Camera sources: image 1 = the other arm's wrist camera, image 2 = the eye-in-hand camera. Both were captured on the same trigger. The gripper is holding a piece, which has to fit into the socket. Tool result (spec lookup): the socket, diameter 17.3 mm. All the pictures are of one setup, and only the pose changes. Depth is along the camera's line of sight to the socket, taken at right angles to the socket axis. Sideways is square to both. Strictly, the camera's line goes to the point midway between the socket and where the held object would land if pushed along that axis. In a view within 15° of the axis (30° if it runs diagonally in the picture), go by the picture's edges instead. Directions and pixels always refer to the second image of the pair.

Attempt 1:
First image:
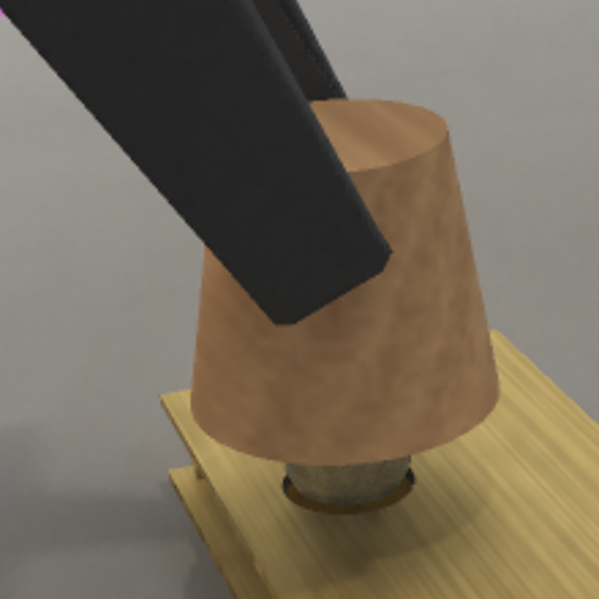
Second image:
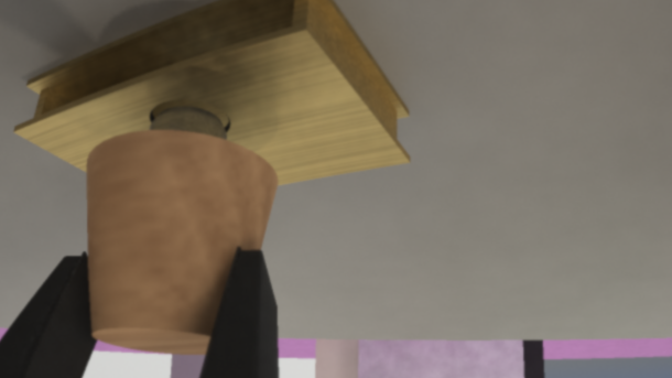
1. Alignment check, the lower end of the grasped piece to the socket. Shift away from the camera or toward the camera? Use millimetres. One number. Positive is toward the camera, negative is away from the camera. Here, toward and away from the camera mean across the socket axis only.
0
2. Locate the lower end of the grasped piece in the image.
(189, 123)
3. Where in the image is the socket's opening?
(189, 121)

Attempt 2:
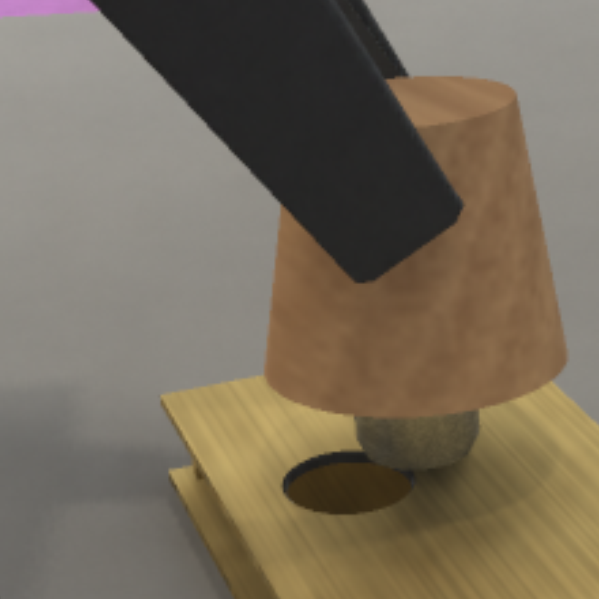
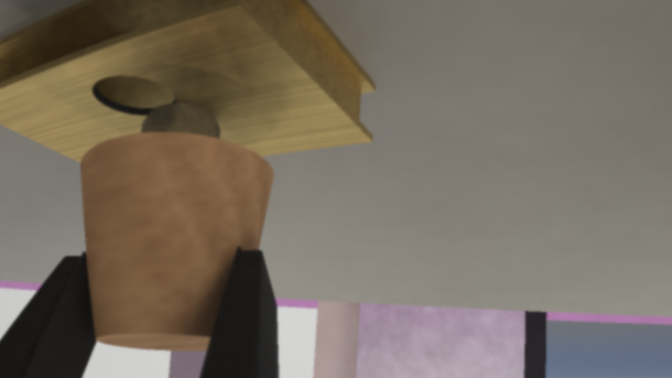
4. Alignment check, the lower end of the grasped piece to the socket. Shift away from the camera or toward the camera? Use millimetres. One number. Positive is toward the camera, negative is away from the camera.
5
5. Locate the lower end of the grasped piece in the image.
(181, 119)
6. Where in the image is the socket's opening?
(134, 96)

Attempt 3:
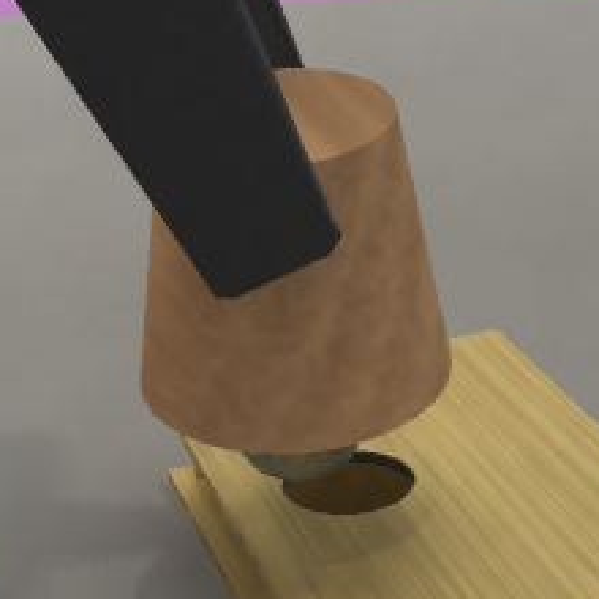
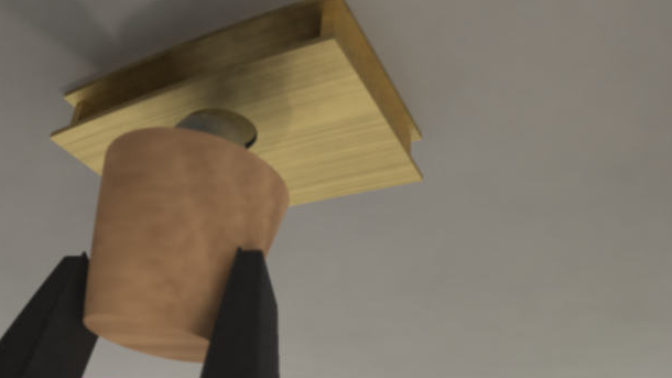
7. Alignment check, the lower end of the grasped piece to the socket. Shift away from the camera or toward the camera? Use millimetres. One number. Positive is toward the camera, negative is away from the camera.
-6
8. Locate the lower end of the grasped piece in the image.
(210, 133)
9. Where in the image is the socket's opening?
(219, 132)

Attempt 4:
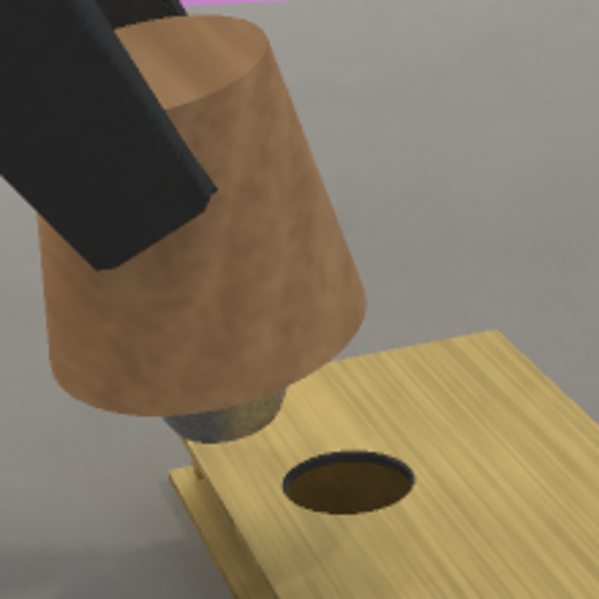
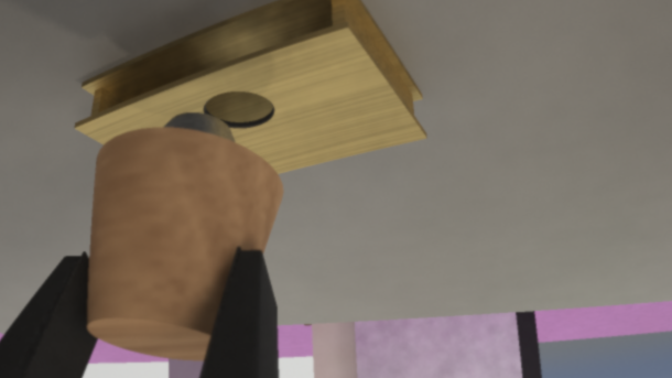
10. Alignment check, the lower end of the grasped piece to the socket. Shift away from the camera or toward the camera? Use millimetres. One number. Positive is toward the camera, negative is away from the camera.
-13
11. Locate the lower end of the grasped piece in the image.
(199, 131)
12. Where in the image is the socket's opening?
(238, 110)
